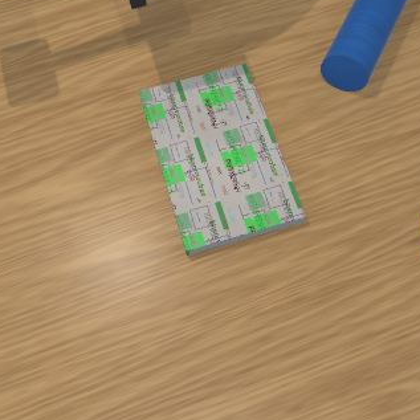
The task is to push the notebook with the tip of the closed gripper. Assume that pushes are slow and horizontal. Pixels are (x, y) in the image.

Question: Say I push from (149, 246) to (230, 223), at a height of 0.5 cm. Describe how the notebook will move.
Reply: It slides, and turns counterclockwise by about 20° (seen from above).
